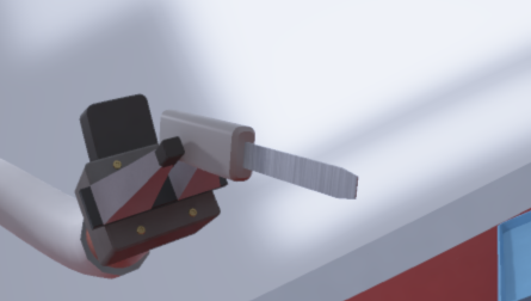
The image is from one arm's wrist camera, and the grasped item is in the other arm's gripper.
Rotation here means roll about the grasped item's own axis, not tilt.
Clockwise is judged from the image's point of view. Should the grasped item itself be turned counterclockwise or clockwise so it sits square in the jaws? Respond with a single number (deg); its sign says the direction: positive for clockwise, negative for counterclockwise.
-12
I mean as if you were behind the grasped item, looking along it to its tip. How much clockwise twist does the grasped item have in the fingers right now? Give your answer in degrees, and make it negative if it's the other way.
-12
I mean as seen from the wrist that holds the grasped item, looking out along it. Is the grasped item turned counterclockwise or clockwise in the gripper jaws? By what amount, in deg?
12° counterclockwise
